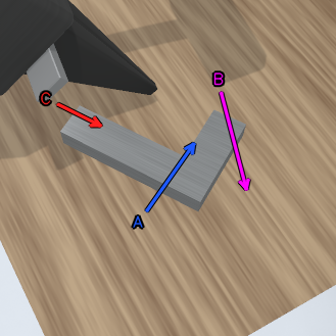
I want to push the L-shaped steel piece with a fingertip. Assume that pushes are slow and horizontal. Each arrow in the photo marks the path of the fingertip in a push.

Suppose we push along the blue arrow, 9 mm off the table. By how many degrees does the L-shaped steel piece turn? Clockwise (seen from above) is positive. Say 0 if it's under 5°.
-35
